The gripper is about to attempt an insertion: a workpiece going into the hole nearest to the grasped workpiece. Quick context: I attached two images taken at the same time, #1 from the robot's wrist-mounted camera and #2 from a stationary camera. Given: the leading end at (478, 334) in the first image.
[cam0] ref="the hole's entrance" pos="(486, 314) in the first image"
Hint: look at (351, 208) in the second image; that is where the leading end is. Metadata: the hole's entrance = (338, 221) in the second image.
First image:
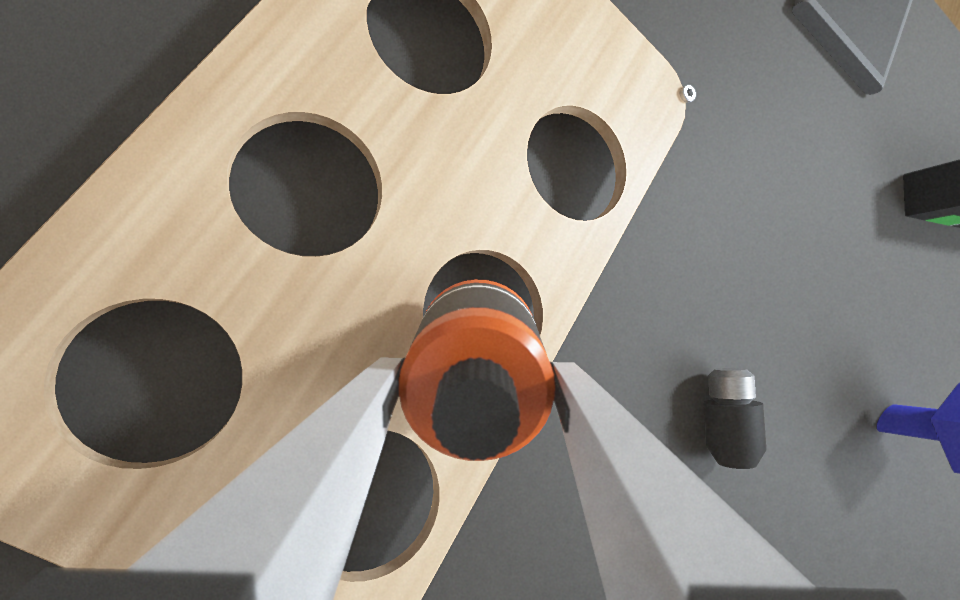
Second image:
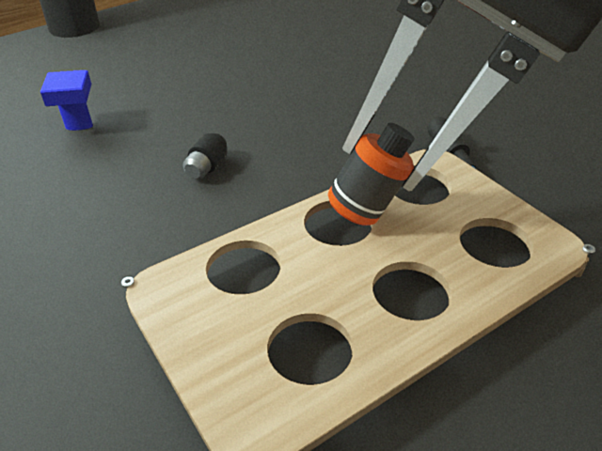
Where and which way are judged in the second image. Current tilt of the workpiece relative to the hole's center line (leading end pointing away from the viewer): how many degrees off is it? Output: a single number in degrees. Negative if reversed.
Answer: -12
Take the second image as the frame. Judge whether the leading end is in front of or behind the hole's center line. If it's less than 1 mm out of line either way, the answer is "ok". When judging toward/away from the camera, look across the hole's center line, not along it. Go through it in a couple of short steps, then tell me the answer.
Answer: The second image: leading end at (351, 208), hole at (338, 221)
The first image: leading end at (478, 334), hole at (486, 314)
Let g be the gap along the axis, d the offset away from the second image's camera, and s the offset to the right in the second image
s ≈ 7.4 mm
In the second image it looks 8.4 mm out along the axis: 0.75 g + 0.66 d - 0.01 s = 8.4
In the first image it looks 5.7 mm across the axis (down is positive): 0.98 d + 0.18 s = 5.7
Solving: g = 7.4 mm, d = 4.5 mm
Answer: Behind
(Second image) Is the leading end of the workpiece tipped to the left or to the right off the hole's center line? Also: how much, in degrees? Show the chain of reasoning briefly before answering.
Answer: Leading end at (351, 208)
50 mm back along its center line: (395, 140)
If it were straight, that would be at (356, 138)
The difference has a component of 40.4 px to the right
At about 1.83 px/mm, that's 40.4 / 1.83 = 22.1 mm
Its back end leans asin(22.1 / 50) = 26° that way, so its leading end points to the left
Answer: Left, 26°
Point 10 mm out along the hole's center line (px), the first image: (499, 312)
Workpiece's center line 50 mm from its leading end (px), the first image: (476, 406)
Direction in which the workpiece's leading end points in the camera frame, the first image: [0.00, -0.23, 0.97]
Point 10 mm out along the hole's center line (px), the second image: (338, 209)
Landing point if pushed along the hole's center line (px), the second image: (350, 217)
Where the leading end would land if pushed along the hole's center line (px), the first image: (469, 334)
